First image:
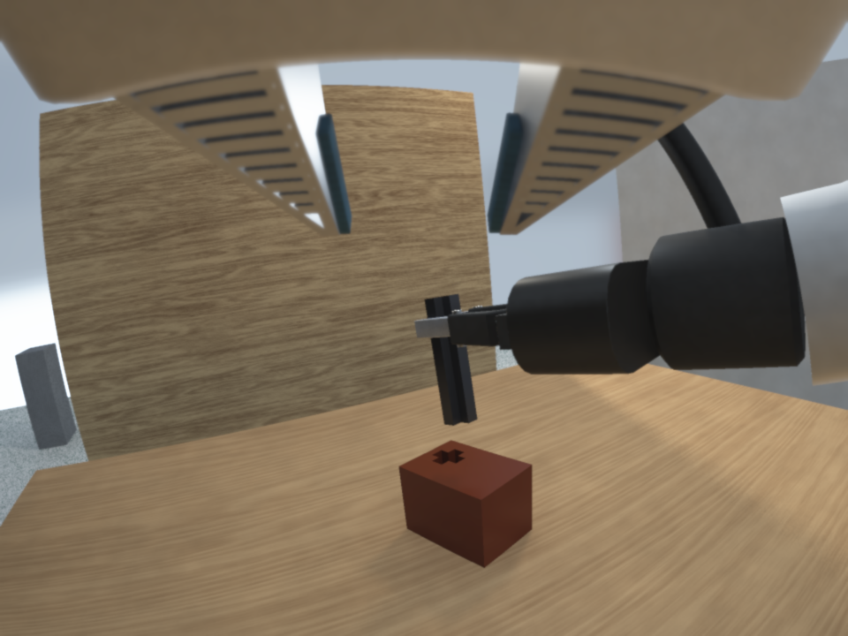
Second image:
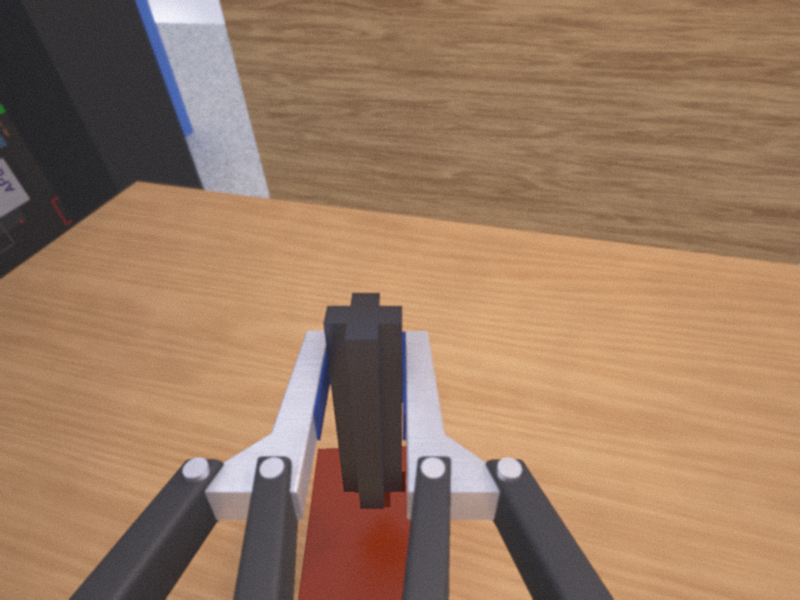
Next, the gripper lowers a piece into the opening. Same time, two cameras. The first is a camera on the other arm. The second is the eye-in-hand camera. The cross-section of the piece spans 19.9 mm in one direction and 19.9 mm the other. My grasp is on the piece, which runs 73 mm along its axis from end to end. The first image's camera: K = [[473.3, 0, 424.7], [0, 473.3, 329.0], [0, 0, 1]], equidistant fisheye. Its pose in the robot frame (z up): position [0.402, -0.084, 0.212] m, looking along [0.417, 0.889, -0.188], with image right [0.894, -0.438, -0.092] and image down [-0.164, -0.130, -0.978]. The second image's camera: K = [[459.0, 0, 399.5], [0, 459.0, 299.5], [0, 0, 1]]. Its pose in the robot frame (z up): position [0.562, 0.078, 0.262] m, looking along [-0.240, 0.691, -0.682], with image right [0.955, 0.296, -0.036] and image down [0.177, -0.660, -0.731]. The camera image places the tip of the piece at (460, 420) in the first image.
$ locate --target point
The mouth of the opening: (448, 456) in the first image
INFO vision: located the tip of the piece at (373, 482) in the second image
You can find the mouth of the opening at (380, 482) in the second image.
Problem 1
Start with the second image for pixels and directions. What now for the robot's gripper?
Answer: Tilt the piece's rear end 3.4° left and 7.3° to the near side, pivoting on its tip. Shift the piece 3 mm right and 13 mm to the far side. Then guide it straight in.
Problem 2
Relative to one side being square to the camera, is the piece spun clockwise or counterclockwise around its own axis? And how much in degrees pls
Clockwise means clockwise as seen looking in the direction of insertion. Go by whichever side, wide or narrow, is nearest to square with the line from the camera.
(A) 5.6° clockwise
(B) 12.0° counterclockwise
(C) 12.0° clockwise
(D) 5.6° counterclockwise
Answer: A
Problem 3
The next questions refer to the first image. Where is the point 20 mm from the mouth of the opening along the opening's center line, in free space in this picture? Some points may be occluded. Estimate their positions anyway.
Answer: (445, 427)
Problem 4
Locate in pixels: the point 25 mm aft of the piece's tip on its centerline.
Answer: (454, 379)
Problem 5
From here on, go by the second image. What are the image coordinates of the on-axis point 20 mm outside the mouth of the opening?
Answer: (376, 458)
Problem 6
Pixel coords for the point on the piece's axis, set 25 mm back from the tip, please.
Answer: (370, 435)
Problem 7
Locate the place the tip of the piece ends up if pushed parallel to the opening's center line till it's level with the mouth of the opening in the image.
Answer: (378, 515)
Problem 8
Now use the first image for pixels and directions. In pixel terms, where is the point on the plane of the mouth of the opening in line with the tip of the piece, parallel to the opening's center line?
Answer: (463, 462)
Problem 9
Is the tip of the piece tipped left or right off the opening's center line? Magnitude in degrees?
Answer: 4.1° right
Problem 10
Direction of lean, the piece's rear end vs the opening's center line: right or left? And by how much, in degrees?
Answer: 4.1° left
